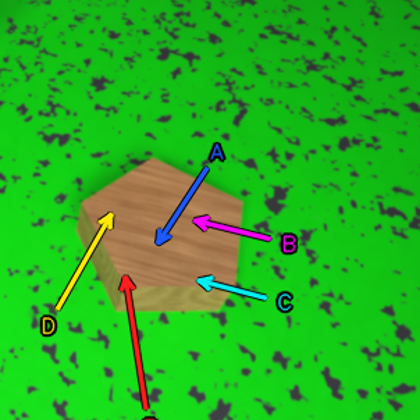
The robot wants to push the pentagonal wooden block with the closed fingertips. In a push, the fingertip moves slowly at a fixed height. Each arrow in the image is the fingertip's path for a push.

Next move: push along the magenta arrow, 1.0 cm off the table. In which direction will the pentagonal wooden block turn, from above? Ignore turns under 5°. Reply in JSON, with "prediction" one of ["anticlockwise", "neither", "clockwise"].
{"prediction": "anticlockwise"}
